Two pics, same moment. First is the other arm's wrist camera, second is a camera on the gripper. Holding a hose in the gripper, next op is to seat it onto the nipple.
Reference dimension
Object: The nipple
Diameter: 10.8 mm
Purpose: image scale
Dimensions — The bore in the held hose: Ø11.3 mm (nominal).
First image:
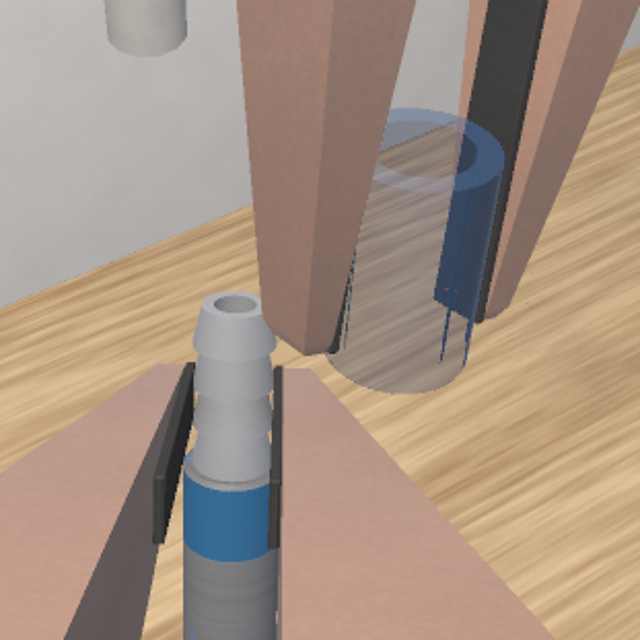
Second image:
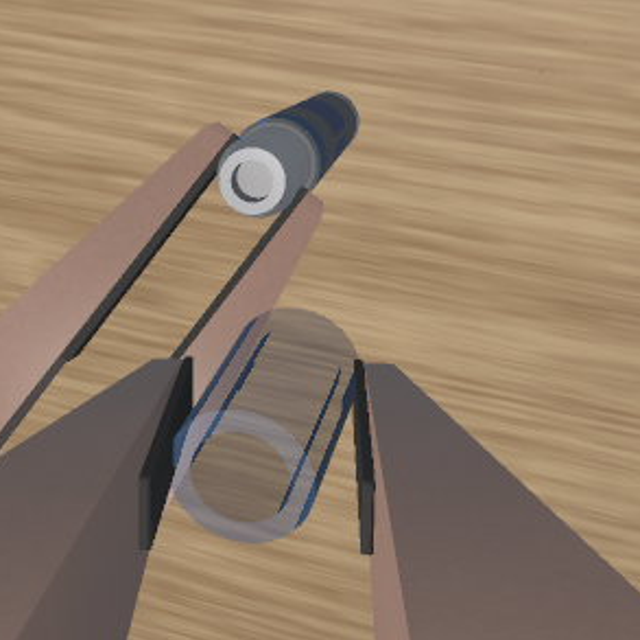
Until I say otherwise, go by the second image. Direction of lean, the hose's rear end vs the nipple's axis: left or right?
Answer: Left
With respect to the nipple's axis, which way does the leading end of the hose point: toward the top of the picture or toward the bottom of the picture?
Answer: Up
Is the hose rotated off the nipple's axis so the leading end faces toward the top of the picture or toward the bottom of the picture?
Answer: Up
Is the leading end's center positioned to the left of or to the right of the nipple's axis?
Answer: Right
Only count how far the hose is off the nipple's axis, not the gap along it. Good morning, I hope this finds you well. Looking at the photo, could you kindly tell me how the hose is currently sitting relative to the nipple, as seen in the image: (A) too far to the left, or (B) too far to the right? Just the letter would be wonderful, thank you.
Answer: B
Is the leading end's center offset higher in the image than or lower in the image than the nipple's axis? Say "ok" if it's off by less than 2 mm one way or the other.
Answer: Lower
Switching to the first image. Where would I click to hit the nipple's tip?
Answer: (235, 304)
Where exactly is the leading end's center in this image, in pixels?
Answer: (393, 346)
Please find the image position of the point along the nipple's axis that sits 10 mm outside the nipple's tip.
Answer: (236, 230)
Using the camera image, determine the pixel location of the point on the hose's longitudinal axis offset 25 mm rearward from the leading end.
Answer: (420, 156)
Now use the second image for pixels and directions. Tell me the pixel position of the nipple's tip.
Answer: (252, 181)
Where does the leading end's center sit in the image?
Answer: (296, 366)
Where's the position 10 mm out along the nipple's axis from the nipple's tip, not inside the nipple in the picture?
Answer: (240, 190)
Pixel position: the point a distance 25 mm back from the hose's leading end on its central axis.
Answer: (243, 472)
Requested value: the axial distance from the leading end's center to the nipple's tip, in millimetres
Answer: 2.1 mm
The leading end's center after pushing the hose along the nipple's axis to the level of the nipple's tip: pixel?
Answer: (298, 361)
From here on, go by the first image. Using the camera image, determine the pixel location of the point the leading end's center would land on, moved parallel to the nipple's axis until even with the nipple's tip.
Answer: (392, 363)
